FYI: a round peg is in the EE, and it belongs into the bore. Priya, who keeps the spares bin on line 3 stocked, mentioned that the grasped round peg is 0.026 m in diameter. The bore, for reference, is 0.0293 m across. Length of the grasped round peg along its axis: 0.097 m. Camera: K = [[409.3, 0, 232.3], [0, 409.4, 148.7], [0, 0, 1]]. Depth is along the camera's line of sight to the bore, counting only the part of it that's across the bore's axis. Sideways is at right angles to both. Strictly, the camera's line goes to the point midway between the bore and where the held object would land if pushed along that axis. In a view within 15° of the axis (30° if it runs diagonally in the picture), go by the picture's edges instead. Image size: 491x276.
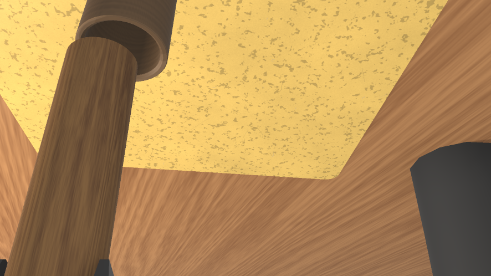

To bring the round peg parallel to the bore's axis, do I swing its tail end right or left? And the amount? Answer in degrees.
2.2° left
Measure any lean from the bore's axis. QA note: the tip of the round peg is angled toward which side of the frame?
Left
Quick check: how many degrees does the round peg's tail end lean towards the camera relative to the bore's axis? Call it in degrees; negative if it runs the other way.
-0.4
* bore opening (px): (122, 52)
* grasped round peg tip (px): (102, 62)
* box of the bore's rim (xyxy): [83, 22, 159, 77]
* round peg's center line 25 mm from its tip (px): (91, 116)
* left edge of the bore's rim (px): (83, 40)
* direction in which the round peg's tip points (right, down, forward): [0.00, -0.86, 0.51]
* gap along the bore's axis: 0.73 cm
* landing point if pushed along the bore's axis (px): (106, 48)
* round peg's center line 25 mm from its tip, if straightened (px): (88, 115)
